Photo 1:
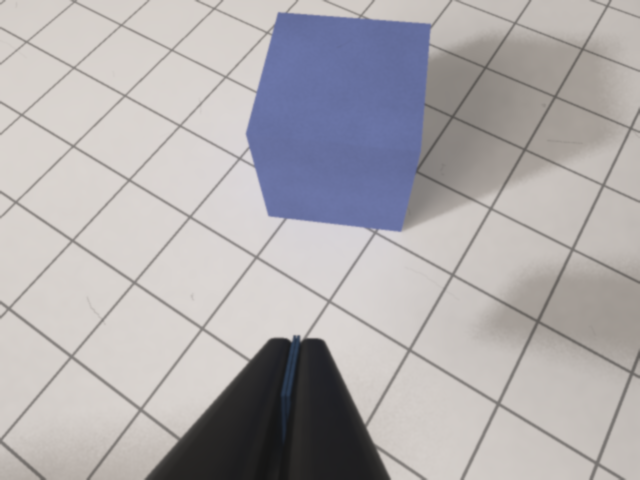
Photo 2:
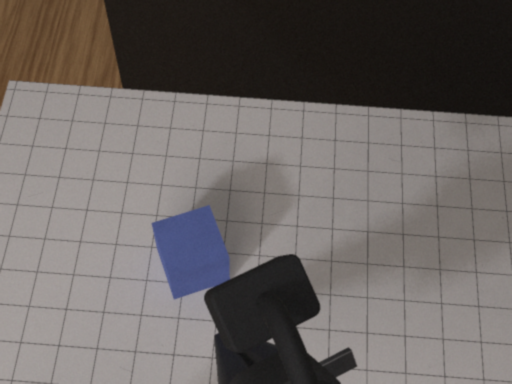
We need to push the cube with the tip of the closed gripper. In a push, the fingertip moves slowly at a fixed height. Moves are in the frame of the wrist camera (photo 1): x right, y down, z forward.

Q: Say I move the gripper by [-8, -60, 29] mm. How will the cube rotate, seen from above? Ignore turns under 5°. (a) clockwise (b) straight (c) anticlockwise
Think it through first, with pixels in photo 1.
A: The push goes from [297, 368] to [273, 134].
In photo 1, it goes mostly up.
The center of mass is at [342, 128]. Projected to the push's height, it's at [343, 96].
The push's line passes left of the center of mass.
Pushing up, left of the center of mass, turns it clockwise.
Answer: a

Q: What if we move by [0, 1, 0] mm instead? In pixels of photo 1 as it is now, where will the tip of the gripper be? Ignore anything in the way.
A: [297, 372]

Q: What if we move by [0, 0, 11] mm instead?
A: [299, 357]
